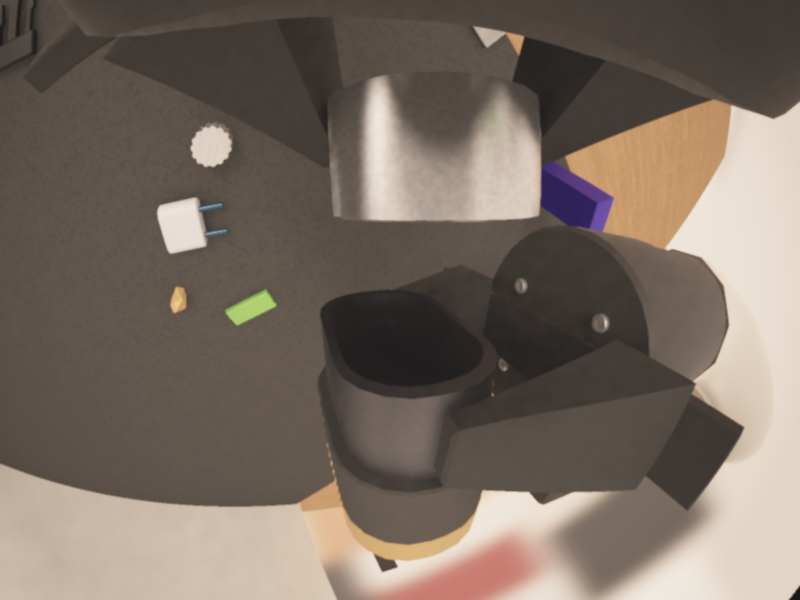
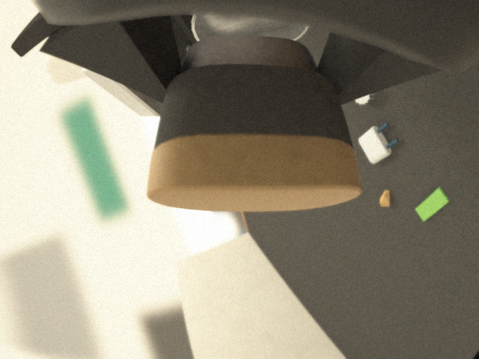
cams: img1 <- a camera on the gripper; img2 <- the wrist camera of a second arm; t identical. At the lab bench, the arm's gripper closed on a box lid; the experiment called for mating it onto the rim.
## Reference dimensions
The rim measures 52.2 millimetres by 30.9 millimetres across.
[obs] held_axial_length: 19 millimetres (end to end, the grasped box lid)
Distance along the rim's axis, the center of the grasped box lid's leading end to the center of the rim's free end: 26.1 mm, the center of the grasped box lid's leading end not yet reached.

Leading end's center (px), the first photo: (430, 203)
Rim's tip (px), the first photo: (395, 325)
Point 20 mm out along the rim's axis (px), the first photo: (394, 234)
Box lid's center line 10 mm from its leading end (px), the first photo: (429, 157)
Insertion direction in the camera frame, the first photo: [0.01, 0.95, 0.31]
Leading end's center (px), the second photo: (251, 21)
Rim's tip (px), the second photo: (249, 67)
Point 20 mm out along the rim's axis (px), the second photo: (247, 42)
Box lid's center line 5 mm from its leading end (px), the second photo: (250, 18)
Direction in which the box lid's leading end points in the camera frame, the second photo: [0.03, 0.94, -0.34]
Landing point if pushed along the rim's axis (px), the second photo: (256, 50)
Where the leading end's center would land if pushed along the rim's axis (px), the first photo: (428, 317)

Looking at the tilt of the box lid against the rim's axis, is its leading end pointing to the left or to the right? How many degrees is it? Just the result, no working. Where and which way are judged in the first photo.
1° right

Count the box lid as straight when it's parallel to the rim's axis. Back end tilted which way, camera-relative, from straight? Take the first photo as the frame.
Toward the camera.

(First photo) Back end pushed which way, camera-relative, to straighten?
Away from the camera.

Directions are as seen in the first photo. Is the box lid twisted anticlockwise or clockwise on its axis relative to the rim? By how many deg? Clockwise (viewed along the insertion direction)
20° clockwise

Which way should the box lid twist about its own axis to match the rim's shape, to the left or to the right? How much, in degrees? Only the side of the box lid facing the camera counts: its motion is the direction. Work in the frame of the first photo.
20° right

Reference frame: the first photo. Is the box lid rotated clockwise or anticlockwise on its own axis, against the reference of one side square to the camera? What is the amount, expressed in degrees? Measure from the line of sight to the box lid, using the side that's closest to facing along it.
5° anticlockwise

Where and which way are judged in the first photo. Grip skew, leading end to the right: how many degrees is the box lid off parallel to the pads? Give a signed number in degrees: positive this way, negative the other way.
2

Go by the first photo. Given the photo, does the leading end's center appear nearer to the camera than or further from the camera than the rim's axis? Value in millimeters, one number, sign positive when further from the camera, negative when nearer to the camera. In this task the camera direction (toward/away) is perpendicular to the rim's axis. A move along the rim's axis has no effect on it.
5

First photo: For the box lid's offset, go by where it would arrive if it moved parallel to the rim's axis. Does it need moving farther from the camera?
No.

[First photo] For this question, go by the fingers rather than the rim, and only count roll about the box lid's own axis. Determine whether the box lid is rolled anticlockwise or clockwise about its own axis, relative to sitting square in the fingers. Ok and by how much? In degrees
0°

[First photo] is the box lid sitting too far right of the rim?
yes

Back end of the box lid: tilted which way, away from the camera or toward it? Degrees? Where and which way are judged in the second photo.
Away from the camera, 2°
